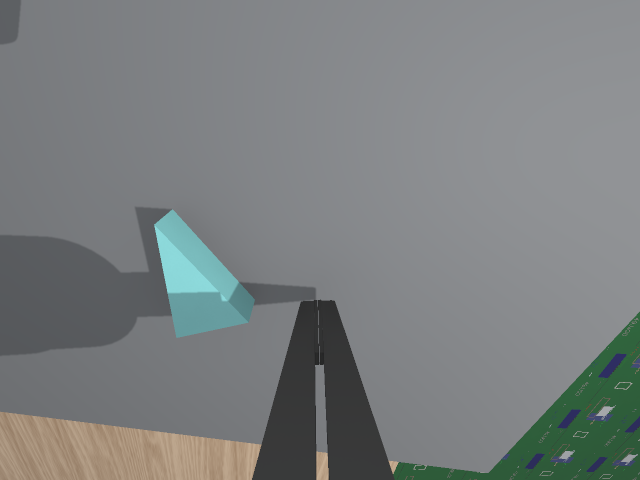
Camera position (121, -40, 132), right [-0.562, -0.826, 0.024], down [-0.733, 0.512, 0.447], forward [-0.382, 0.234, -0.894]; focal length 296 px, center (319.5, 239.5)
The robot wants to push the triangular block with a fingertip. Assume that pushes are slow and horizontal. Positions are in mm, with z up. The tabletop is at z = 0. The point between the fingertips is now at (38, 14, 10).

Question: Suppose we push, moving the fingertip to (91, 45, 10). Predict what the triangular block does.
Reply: It slides, and turns counterclockwise by about 20° (seen from above).

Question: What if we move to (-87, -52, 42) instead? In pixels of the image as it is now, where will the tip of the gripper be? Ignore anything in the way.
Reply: (556, 441)

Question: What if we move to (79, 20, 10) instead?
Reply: (258, 255)

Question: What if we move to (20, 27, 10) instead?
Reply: (317, 337)

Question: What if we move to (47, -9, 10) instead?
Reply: (347, 271)
